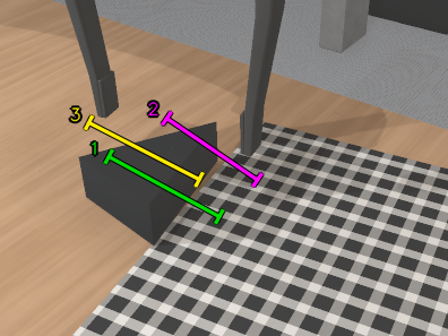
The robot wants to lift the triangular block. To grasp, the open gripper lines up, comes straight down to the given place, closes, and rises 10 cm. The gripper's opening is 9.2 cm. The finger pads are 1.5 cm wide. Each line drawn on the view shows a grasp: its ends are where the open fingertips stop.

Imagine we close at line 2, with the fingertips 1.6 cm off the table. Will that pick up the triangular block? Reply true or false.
true
